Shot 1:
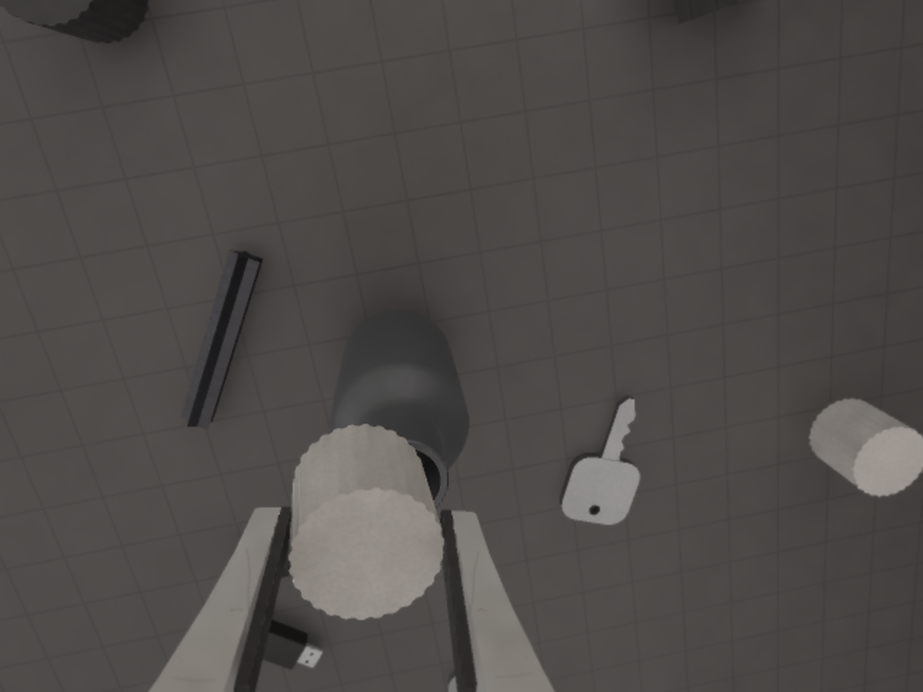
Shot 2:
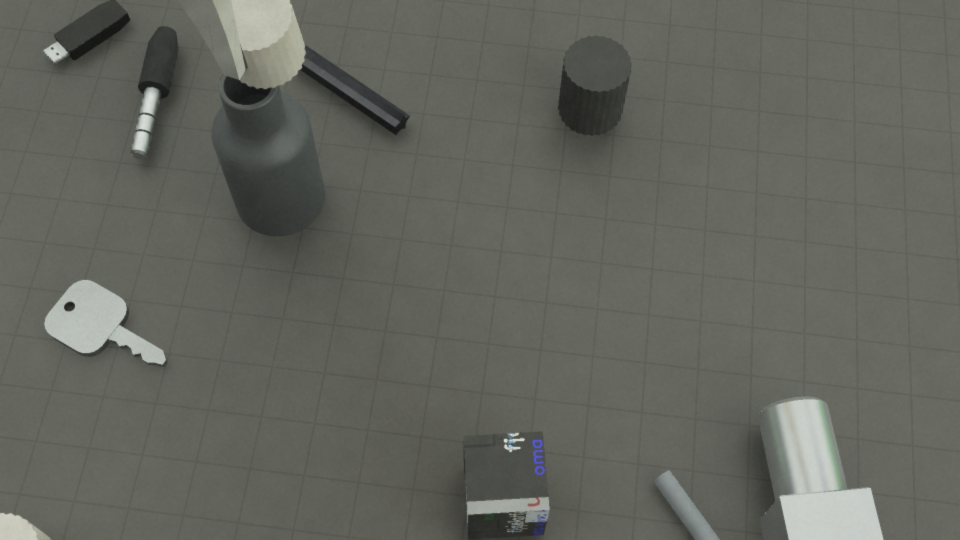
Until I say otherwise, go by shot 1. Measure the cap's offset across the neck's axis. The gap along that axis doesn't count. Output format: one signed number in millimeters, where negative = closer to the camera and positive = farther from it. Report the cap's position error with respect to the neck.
-4.1

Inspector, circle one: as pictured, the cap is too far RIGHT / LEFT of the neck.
Left

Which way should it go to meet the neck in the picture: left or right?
Right

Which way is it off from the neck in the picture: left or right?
Left

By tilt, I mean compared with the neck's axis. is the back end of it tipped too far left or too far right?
right
